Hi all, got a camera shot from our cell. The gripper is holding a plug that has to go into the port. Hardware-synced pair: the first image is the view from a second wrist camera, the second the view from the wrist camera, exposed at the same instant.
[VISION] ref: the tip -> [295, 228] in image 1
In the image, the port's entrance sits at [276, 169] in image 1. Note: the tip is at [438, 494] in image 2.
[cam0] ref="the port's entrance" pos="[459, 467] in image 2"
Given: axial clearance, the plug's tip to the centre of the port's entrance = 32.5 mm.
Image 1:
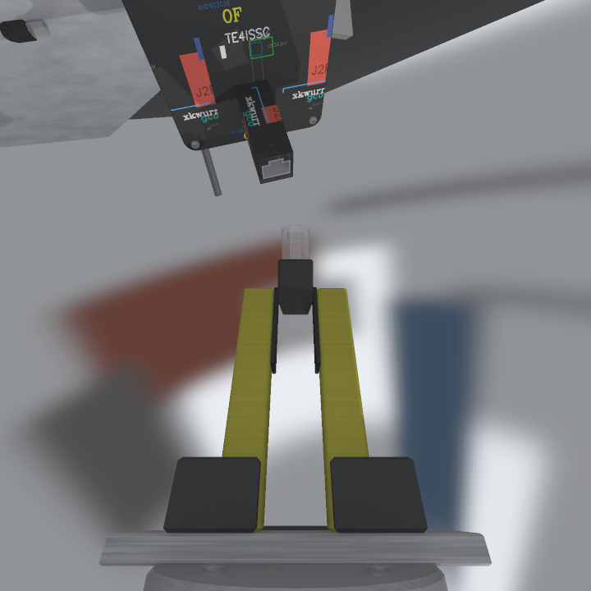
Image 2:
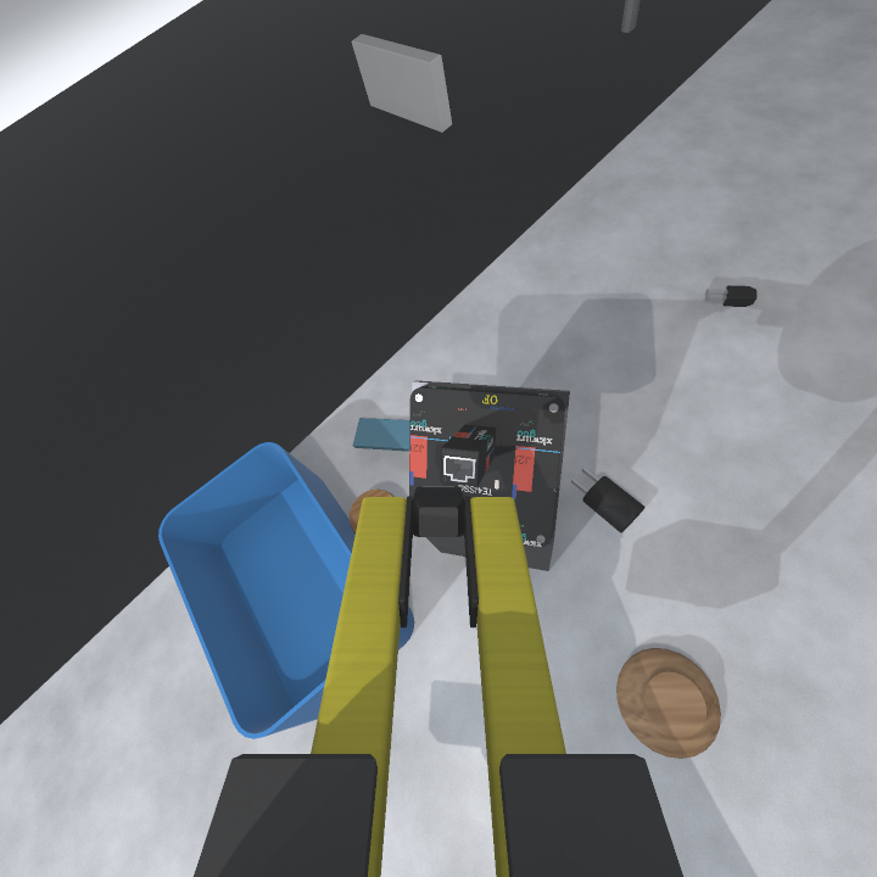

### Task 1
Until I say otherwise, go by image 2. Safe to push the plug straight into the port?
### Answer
No. Tilt the plug's rear end 16 degrees to the left and 11 degrees toward the bottom of the picture, pivoting on its tip. Roll it 3 degrees clockwise, as seen from its rear end. Then guide it straight in.
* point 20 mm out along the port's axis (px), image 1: [287, 205]
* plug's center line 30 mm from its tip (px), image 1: [295, 295]
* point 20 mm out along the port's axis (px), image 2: [447, 482]
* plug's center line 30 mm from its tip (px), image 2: [438, 515]
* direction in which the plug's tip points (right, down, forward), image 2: [0.00, -0.07, 1.00]
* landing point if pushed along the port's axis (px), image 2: [459, 467]
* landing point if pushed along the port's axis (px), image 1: [276, 169]
